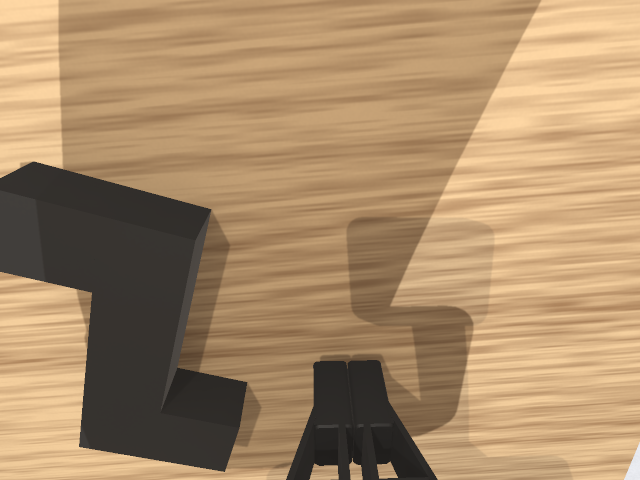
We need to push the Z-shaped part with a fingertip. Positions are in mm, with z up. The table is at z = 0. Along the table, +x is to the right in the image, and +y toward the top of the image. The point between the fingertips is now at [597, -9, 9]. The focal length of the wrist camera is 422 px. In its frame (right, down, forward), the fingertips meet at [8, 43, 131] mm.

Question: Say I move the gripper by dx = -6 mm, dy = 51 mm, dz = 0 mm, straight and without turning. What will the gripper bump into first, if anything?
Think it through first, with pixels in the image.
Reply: Path of the gripper's tip: [346, 378] to [327, 232]
Height above the table: 9 mm to 9 mm
Nothing is in the way.
Answer: Nothing

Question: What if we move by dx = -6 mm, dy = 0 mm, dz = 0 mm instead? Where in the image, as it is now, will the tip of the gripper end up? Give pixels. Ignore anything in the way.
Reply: [325, 379]

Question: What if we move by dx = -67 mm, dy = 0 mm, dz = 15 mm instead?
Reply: [107, 424]
